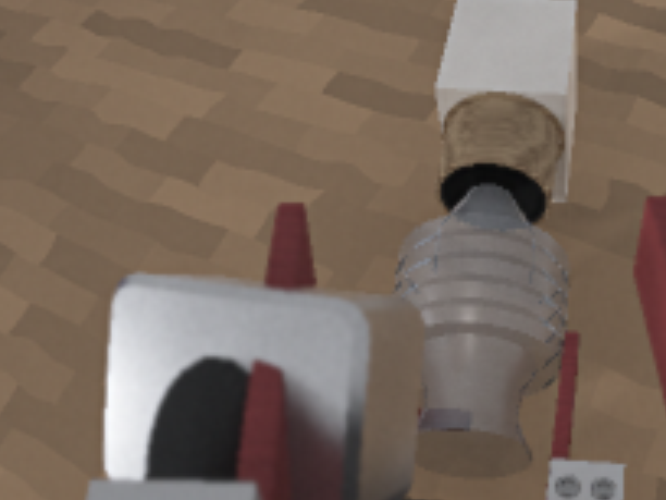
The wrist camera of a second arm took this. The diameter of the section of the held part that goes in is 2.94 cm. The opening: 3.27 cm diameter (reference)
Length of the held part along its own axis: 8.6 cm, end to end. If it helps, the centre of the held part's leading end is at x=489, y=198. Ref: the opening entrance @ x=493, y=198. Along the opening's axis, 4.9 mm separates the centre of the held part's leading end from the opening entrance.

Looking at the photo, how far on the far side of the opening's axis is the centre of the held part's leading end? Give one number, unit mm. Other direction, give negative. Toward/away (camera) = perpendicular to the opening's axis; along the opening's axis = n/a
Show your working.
Tip at x=489, y=198, opening at x=493, y=198
Gap along the axis ≈ 4.9 mm
Pushed straight in, it lands at x=491, y=186
Its miss has a component of 12.3 px to the near side
Scale that way ≈ 1.96 px/mm
Offset = 12.3 / 1.96 = 6.3 mm
Answer: -6.3
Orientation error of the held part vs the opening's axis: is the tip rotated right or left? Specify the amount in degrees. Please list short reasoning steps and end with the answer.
Tip at x=489, y=198
50 mm back along its center line: x=477, y=338
If it were straight, that would be at x=467, y=337
The difference has a component of 10.1 px right
At about 3.57 px/mm, that's 10.1 / 3.57 = 2.8 mm
Its rear end leans asin(2.8 / 50) = 3° that way, so its tip points left
Answer: 3 deg left
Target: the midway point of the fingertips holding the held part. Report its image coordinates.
x=477, y=342
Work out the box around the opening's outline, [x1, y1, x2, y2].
[443, 165, 543, 229]
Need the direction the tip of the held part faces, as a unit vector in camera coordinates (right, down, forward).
[0.04, -0.80, 0.60]
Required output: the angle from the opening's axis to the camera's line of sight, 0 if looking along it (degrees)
52
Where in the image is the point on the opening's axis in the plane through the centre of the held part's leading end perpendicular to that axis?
x=491, y=210
